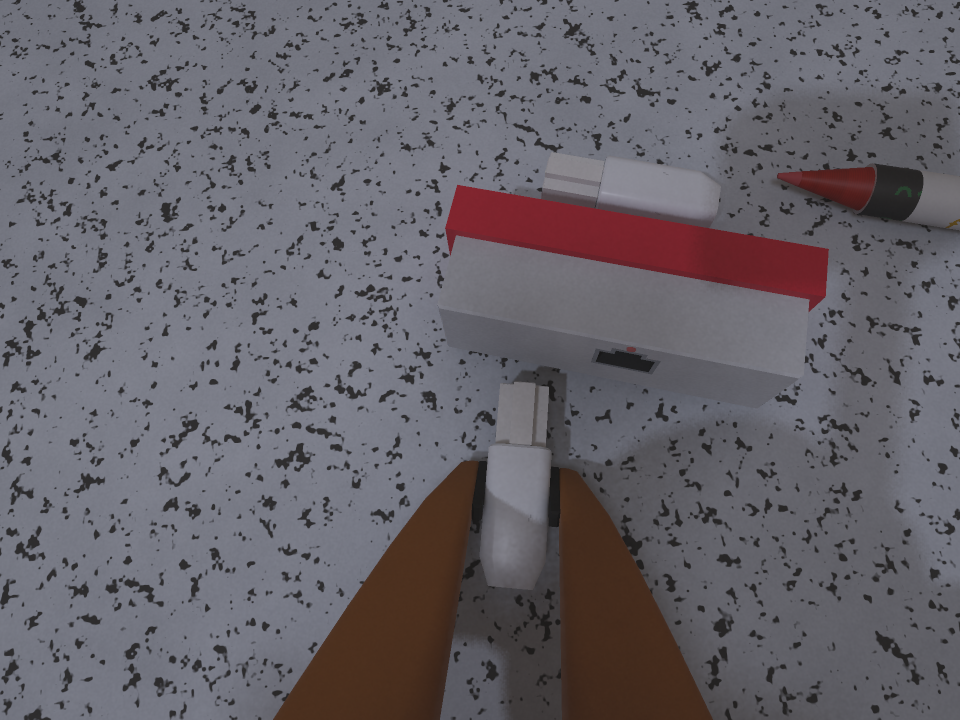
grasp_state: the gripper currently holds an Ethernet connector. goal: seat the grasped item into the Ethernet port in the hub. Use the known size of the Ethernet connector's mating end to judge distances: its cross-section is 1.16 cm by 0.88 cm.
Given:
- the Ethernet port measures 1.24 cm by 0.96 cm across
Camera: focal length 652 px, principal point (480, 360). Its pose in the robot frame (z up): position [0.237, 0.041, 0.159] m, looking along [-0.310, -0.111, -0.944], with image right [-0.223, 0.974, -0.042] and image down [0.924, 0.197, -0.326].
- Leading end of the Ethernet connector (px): (524, 388)
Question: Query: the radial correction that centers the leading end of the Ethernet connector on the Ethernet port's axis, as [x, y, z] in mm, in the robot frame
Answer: [0.0, 21.4, 9.2]
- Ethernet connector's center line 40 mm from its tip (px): (512, 560)
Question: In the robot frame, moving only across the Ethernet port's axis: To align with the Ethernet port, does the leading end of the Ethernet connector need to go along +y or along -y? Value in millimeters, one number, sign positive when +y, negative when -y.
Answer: 21.4
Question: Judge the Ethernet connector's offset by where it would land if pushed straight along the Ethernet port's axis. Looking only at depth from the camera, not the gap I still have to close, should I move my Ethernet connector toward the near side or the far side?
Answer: Toward the near side.
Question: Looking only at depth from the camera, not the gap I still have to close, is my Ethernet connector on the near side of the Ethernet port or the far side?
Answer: It's on the far side.
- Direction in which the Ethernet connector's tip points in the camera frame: [0.09, -0.95, 0.31]
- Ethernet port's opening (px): (624, 361)
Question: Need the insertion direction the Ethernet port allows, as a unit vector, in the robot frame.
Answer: [-1.00, 0.00, 0.00]
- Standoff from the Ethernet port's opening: 8.3 mm
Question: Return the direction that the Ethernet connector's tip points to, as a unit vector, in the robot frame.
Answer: [-0.99, -0.14, 0.01]
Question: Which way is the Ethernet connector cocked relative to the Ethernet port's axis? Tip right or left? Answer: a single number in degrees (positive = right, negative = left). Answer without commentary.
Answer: -8
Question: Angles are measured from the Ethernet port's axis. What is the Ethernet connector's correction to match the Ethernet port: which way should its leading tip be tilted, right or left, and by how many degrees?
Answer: Right, 8 degrees
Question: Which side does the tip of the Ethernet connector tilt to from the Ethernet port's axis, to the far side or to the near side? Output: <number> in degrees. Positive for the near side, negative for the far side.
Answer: 1
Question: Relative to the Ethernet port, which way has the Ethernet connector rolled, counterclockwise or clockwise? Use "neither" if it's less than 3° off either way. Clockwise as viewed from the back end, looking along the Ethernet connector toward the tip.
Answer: neither
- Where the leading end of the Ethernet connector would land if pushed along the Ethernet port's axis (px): (531, 356)
